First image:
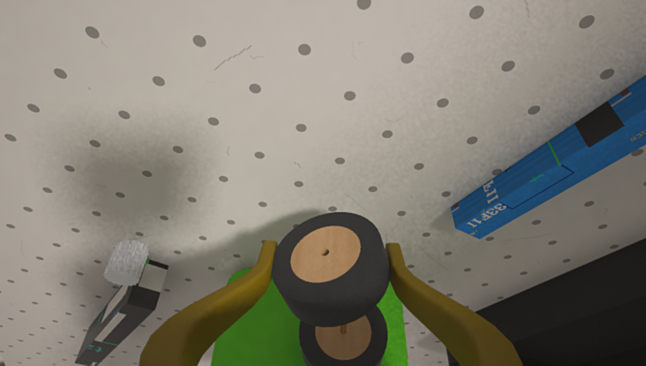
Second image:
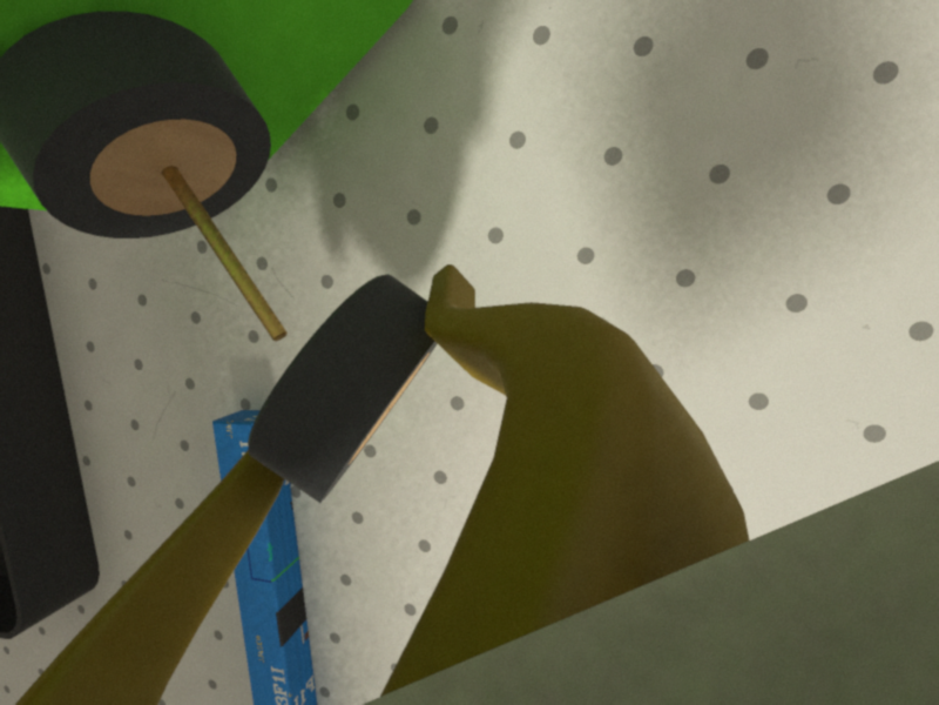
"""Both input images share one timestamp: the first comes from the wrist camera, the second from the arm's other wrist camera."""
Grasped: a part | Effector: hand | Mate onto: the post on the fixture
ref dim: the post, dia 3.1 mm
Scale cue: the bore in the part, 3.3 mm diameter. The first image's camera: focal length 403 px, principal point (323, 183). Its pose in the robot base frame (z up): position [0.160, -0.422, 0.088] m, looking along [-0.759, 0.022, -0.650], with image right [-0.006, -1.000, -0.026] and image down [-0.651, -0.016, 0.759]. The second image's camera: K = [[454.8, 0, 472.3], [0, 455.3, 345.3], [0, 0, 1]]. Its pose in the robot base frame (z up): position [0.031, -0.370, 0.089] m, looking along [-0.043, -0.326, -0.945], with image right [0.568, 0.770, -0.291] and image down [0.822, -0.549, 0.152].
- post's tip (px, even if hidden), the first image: (346, 293)
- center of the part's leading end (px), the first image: (336, 278)
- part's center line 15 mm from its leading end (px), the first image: (325, 254)
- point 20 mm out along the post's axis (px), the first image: (348, 269)
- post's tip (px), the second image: (280, 337)
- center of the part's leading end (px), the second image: (325, 361)
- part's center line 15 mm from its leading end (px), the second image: (386, 404)
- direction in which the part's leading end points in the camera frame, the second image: [-0.81, -0.58, -0.04]
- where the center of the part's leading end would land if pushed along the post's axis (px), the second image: (300, 324)
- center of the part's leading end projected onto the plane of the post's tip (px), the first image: (336, 288)
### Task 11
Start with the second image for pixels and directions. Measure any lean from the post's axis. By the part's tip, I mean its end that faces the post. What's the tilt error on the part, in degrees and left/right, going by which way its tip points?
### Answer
20° left
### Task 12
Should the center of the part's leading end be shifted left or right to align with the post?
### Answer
left
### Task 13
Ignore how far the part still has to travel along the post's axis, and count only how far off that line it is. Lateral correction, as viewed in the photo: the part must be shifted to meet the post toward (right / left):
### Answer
Left
